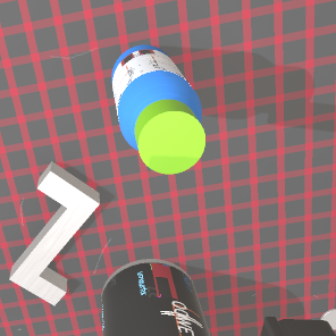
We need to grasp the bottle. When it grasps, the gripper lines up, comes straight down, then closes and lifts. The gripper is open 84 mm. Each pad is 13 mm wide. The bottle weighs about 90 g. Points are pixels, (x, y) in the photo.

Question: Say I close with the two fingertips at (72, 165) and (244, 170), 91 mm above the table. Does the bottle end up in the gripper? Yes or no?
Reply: No
